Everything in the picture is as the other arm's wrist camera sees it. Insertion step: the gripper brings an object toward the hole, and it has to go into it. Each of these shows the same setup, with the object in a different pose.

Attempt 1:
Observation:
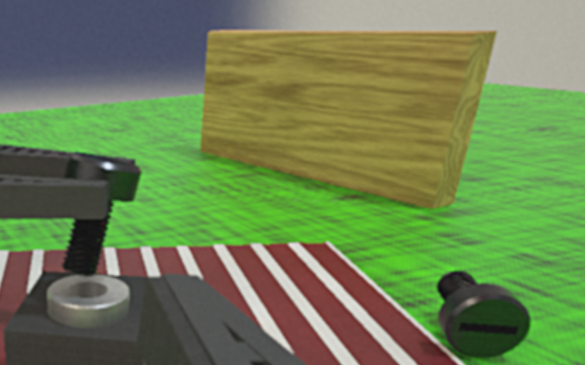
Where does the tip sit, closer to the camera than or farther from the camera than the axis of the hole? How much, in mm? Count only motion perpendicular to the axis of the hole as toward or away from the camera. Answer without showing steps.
8.1 mm farther
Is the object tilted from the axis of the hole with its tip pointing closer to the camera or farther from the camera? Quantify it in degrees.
6° closer
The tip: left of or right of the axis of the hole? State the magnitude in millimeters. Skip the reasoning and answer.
2.8 mm left
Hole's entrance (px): [87, 289]
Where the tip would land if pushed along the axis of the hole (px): [79, 279]
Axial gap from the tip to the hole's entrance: 3.2 mm

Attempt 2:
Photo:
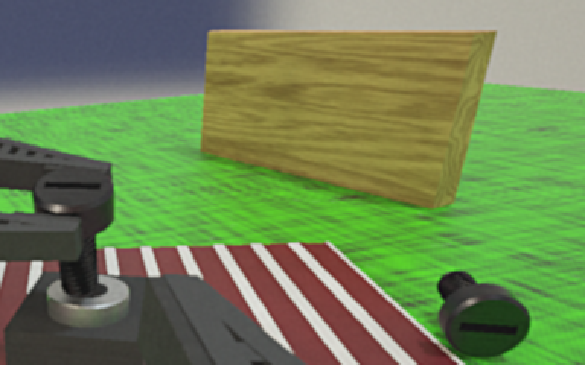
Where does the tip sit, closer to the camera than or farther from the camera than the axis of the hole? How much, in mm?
1.1 mm closer
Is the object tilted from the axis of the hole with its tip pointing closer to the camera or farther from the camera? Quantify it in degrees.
17° farther
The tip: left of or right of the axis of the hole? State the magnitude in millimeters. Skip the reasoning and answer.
2.4 mm left
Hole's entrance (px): [87, 289]
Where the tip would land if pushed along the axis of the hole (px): [80, 291]
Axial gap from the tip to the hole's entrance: 1.7 mm
